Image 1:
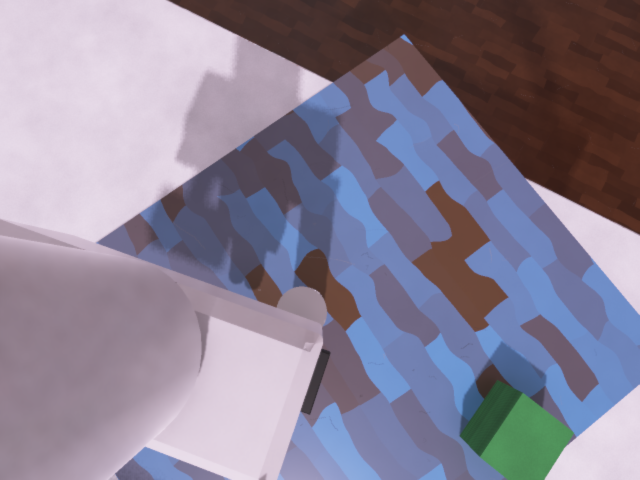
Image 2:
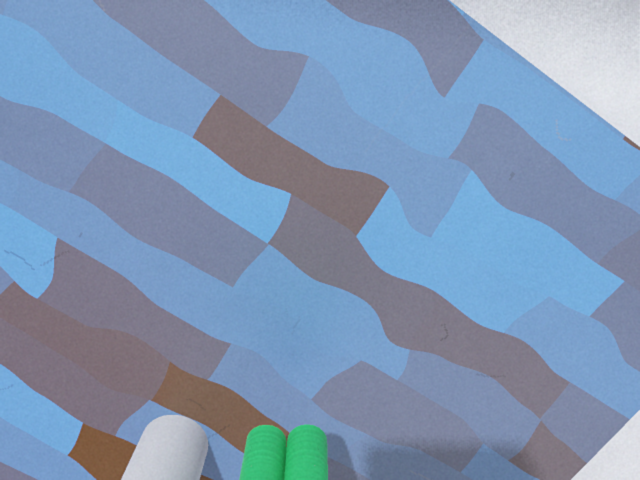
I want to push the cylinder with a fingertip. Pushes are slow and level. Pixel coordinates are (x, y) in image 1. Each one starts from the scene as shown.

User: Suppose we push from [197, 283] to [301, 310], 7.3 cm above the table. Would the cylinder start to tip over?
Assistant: Yes

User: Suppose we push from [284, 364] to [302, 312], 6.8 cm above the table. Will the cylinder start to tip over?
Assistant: Yes.
